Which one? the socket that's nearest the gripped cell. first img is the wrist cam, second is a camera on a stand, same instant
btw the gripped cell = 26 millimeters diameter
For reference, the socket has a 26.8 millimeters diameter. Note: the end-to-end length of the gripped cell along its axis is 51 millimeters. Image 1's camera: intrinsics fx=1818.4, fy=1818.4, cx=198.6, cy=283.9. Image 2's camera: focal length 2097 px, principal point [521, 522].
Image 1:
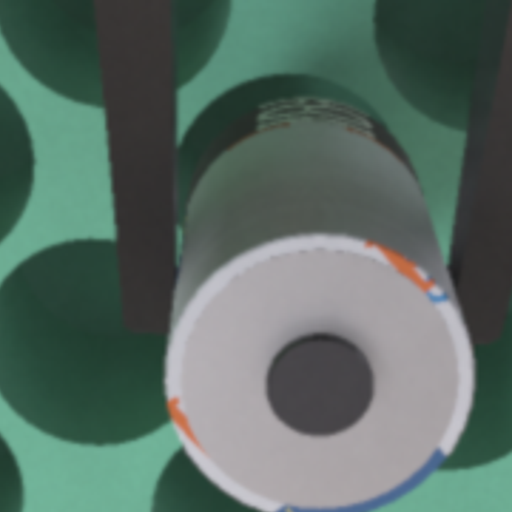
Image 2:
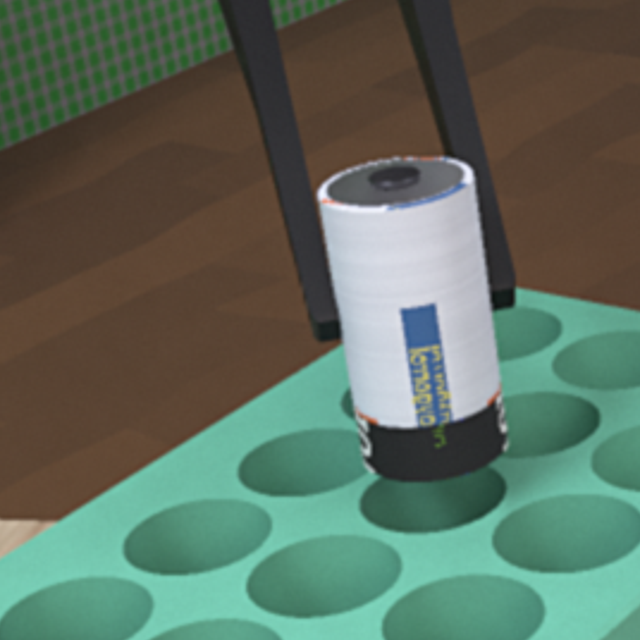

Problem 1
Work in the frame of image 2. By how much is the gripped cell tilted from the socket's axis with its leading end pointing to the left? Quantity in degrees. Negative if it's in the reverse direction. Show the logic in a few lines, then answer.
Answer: Leading end at [435, 450]
50 mm back along its center line: [395, 181]
If it were straight, that would be at [396, 185]
The difference has a component of 0.8 px to the left
At about 6.03 px/mm, that's 0.8 / 6.03 = 0.1 mm
Its rear end leans asin(0.1 / 50) = 0° that way
Answer: 0

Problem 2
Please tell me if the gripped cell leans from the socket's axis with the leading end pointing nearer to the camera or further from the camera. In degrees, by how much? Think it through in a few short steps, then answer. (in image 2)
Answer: If it were straight, the gripped cell would be seen about 63° from end-on
It's seen about 65° from end-on
Its rear end leans 65 - 63 = 2° further from the camera, so its leading end points nearer to the camera
Answer: Nearer, 2°

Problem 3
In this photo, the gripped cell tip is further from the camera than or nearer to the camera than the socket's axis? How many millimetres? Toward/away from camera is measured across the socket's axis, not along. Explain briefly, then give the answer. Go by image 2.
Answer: Image 2: leading end at [435, 450], socket at [432, 495]
Image 1: leading end at [304, 212], socket at [287, 187]
Let g be the gap along the axis, d the offset away from image 2's camera, and s the offset to the right in image 2
s ≈ 1.7 mm
In image 2 it looks 7.9 mm out along the axis: 0.88 g + 0.48 d = 7.9
In image 1 it looks 2.9 mm out along the axis: 0.31 g - 0.94 d + 0.17 s = 2.9
Solving: g = 8.9 mm, d = 0.2 mm
Answer: Further, 0.2 mm
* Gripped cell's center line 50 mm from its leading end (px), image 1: [319, 382]
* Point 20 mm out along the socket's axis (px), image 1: [290, 245]
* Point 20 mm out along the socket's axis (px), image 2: [417, 396]
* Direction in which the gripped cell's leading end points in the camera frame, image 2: [0.12, 0.88, 0.47]
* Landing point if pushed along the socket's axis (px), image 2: [442, 493]
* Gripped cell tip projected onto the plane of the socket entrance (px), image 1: [302, 187]
